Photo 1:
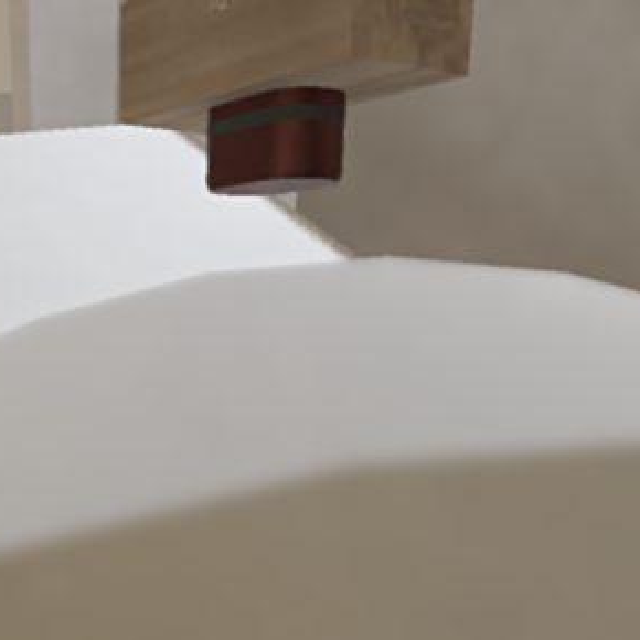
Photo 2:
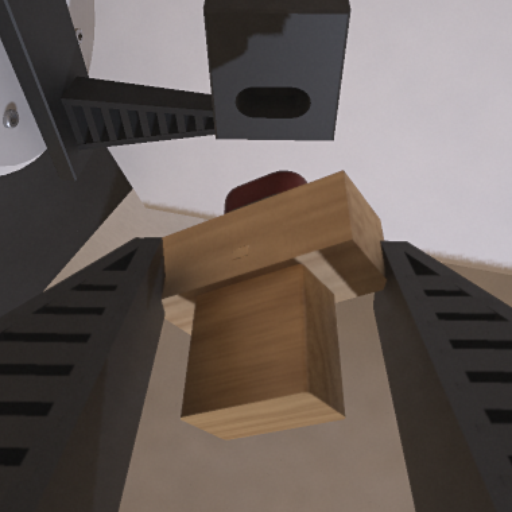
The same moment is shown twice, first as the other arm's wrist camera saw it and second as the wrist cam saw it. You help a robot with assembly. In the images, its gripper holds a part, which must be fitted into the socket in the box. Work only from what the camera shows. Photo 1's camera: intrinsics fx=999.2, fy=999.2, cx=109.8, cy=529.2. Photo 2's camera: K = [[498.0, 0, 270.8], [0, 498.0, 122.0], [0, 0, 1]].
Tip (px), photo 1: [271, 188]
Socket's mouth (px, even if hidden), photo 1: [261, 433]
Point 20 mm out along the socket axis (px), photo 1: [267, 256]
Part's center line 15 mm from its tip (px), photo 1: [276, 41]
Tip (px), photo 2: [266, 192]
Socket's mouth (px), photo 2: [273, 103]
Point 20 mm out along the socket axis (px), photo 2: [272, 165]
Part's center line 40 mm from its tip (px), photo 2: [262, 418]
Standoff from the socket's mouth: 27 mm
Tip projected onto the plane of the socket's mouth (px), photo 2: [268, 103]
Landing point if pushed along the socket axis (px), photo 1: [262, 434]
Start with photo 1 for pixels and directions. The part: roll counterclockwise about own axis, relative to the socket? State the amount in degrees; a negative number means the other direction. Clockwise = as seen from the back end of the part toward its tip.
31
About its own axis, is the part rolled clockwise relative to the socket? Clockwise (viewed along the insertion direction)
No
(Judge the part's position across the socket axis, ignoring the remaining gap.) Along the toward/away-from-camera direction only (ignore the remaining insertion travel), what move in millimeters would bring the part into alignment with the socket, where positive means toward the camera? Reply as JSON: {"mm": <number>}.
{"mm": -1}
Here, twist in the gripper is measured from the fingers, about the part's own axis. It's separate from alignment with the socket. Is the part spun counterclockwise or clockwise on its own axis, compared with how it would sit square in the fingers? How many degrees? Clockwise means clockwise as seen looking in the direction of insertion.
Counterclockwise, 31 deg
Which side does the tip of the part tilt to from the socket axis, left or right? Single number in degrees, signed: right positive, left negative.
0
